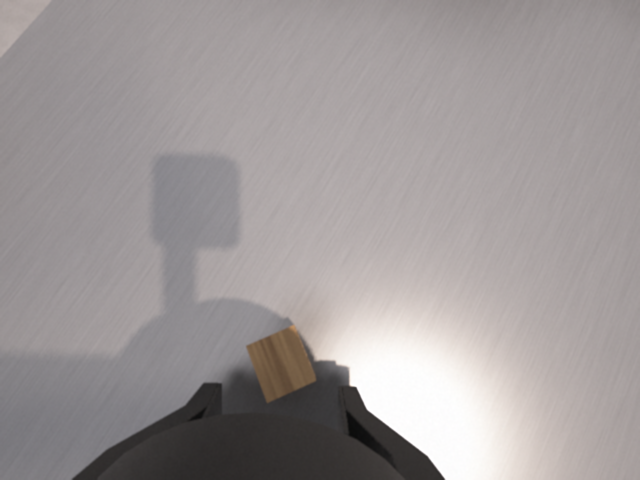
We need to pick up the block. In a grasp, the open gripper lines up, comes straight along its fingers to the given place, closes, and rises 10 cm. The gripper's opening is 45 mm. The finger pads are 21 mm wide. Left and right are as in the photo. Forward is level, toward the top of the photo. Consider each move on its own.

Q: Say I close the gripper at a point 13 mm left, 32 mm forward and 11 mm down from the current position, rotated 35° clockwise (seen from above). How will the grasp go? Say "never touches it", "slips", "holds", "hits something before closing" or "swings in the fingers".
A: hits something before closing

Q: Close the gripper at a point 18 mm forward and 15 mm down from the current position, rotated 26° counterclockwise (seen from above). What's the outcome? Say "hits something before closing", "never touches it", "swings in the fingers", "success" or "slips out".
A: success

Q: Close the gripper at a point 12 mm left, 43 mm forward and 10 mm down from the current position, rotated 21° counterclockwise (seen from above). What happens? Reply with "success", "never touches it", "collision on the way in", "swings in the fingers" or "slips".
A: never touches it

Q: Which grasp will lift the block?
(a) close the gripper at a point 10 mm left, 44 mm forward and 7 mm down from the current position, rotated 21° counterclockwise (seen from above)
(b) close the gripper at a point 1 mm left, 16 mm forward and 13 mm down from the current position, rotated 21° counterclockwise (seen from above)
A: (b)

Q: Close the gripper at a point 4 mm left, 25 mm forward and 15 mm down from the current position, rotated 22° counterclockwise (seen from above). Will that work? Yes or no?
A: Yes

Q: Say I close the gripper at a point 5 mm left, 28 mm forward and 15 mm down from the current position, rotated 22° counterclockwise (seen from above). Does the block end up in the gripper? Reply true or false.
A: true

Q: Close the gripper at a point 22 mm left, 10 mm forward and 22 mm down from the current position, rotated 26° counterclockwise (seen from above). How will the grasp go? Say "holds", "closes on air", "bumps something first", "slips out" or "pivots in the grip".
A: bumps something first
